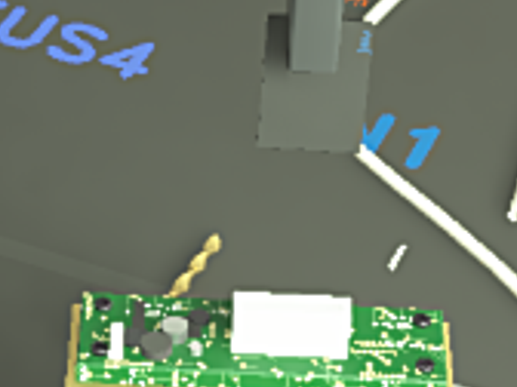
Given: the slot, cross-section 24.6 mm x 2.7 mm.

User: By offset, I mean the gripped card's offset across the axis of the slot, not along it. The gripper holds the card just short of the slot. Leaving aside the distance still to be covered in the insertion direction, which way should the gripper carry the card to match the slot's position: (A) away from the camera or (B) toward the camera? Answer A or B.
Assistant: B
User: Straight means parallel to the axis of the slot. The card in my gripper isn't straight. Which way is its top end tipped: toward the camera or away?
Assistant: Away from the camera.
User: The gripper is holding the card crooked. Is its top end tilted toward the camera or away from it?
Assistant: away
